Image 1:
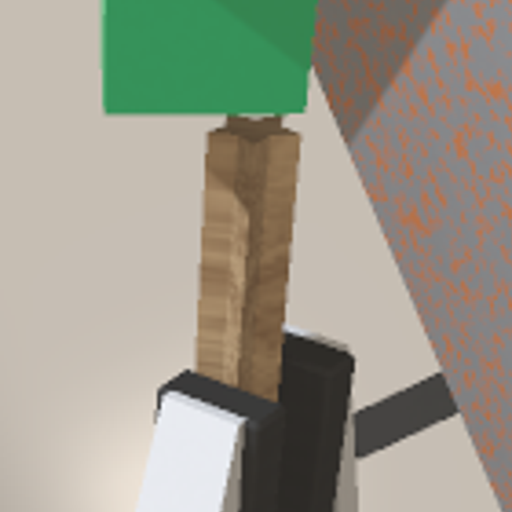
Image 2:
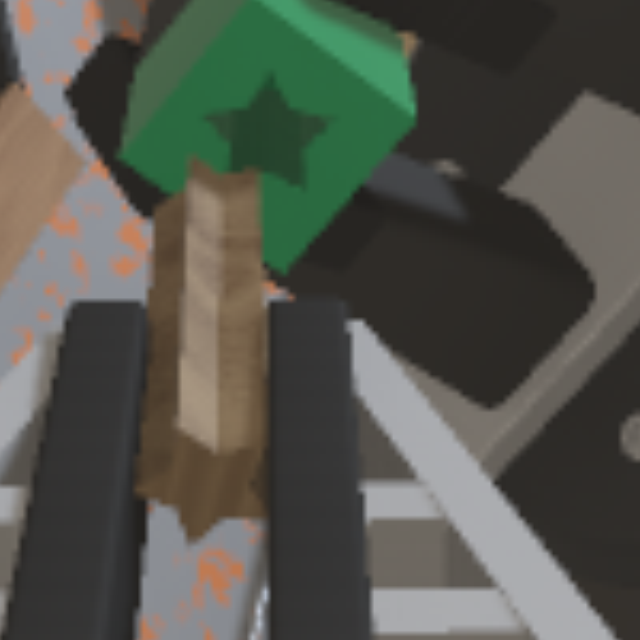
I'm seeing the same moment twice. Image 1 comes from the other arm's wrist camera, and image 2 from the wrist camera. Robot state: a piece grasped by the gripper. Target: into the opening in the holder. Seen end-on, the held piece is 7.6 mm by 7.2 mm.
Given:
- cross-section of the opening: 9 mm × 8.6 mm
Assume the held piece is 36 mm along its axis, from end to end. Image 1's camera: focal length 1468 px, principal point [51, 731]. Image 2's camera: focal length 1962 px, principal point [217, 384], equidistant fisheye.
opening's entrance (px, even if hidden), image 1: [198, 80]
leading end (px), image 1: [254, 127]
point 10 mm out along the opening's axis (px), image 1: [191, 205]
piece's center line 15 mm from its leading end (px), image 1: [241, 303]
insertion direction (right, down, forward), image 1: [-0.01, -0.74, -0.67]
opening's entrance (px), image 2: [267, 138]
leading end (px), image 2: [213, 203]
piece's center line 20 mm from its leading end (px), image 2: [210, 342]
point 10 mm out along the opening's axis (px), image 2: [267, 193]
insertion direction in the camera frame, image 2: [0.02, -0.47, 0.88]
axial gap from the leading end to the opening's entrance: 4.0 mm
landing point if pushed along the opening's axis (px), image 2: [214, 181]
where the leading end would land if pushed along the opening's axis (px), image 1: [258, 76]
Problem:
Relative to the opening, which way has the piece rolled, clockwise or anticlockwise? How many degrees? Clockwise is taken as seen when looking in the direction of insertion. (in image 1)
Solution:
anticlockwise, 23.9°
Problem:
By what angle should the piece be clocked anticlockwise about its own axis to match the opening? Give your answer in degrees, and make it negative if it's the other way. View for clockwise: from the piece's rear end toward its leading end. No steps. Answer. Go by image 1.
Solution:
-23.9
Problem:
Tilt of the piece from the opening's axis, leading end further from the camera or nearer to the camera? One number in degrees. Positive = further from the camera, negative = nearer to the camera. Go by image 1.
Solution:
1.5
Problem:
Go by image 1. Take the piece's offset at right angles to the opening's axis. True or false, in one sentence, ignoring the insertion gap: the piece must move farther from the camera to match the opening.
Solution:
False, it must not move farther from the camera.
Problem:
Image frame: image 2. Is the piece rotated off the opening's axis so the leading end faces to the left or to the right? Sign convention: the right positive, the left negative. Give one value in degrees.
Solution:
-0.9
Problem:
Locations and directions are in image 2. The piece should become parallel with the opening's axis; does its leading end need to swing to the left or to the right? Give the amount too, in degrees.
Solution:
right, 0.9°
